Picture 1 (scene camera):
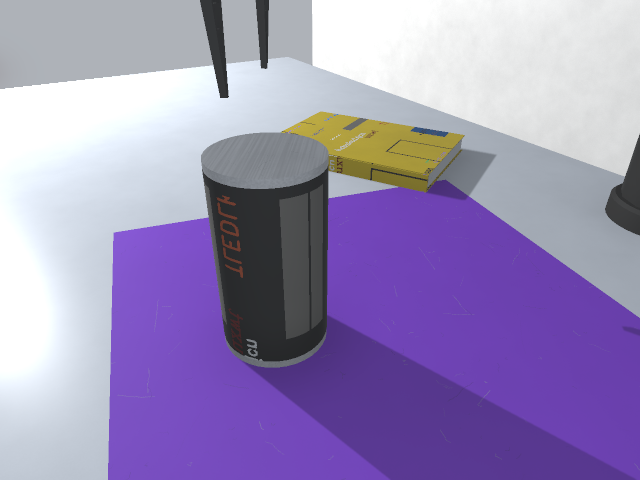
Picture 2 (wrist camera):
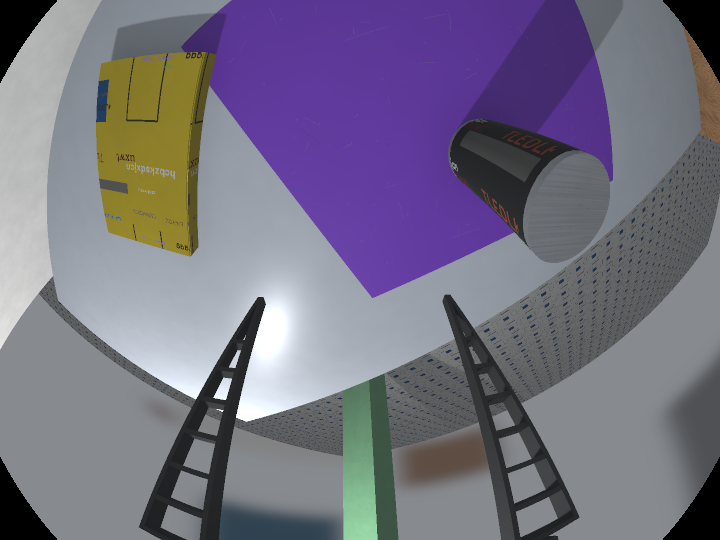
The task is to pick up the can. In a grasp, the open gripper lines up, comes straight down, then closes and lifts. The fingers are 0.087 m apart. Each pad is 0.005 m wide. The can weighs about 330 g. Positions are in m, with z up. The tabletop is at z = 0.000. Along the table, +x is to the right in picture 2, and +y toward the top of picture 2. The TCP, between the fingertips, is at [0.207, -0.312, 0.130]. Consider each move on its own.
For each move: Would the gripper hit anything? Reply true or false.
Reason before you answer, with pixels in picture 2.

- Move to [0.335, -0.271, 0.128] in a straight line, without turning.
Path of the gripper's tip: [354, 300] to [590, 231]
Height above the table: 0.130 m to 0.128 m
Nothing is in the way.
Answer: false

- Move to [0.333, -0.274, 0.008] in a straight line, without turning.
Path of the gripper's tip: [354, 300] to [492, 167]
Height above the table: 0.130 m to 0.008 m
After 0.069 m, a finger hits the can at [540, 259].
Answer: true

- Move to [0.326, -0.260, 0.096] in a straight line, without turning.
Path of the gripper's tip: [354, 300] to [553, 186]
Height above the table: 0.130 m to 0.096 m
After 0.054 m, a finger hits the can at [533, 250].
Answer: true

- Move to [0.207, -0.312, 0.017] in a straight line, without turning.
Path of the gripper's tip: [354, 300] to [352, 204]
Height above the table: 0.130 m to 0.017 m
Nothing is in the way.
Answer: false

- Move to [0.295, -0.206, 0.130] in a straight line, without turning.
Path of the gripper's tip: [354, 300] to [577, 90]
Height above the table: 0.130 m to 0.130 m
Nothing is in the way.
Answer: false
